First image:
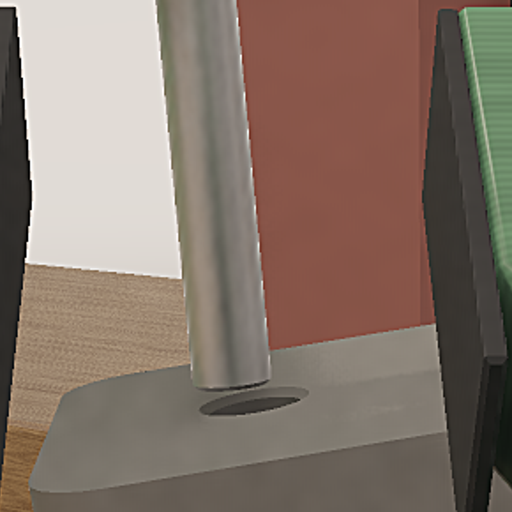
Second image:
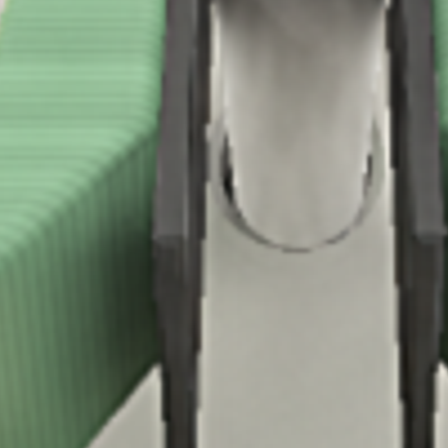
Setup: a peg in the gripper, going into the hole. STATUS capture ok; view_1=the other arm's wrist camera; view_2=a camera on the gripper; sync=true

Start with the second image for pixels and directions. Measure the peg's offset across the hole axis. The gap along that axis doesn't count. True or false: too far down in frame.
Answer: True
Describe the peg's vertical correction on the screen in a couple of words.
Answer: Move it up
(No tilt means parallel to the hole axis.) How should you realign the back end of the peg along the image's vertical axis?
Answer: Tilt it down
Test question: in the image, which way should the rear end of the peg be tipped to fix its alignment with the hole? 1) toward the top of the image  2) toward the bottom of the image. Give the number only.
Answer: 2
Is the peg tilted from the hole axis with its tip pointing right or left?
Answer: right
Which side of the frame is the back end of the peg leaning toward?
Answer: Left
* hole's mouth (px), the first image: (253, 401)
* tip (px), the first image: (232, 385)
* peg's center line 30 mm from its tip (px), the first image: (201, 59)
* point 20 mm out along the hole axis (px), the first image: (219, 188)
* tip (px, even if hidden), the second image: (299, 186)
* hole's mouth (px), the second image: (296, 162)
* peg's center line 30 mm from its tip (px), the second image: (299, 37)
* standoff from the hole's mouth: 1.8 mm
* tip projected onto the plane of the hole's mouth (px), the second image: (298, 191)
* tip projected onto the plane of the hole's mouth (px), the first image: (235, 404)
